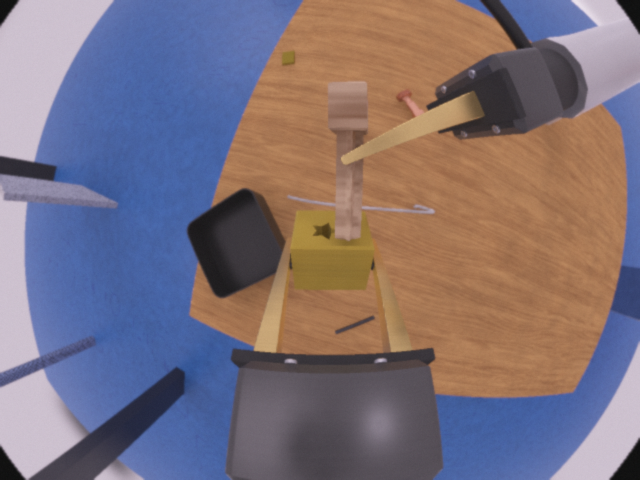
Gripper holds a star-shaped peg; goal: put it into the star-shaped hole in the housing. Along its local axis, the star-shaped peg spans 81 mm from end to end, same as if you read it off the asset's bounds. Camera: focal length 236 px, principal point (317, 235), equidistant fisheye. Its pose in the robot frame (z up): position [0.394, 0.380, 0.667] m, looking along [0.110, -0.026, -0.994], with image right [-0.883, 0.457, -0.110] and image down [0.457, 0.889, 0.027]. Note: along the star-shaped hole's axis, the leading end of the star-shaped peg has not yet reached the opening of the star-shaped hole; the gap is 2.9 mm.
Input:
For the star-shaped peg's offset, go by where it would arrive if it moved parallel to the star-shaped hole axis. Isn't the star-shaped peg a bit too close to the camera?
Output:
Yes
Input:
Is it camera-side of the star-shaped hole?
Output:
Yes.
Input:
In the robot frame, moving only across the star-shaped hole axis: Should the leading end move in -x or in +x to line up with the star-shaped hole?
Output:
+x
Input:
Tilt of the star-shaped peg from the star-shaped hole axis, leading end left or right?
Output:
right
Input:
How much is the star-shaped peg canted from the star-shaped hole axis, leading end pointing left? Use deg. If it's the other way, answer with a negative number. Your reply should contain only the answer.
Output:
-2
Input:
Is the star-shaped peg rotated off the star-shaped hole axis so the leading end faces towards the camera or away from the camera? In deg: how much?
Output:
towards, 22°
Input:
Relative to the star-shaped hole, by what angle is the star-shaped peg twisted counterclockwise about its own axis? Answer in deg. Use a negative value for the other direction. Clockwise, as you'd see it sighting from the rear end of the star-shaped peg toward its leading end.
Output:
-12
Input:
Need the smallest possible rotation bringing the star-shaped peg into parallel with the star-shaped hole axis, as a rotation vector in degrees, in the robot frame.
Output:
[-19, 10, -2]
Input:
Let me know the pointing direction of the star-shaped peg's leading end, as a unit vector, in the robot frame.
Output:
[0.47, 0.84, -0.27]
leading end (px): (346, 237)
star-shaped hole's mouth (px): (324, 230)
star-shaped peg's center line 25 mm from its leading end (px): (348, 192)
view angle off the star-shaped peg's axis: 73°
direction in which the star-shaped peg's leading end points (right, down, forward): [0.00, 0.96, 0.29]
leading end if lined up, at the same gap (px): (324, 226)
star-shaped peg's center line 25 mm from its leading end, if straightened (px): (350, 197)
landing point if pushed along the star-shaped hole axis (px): (346, 242)
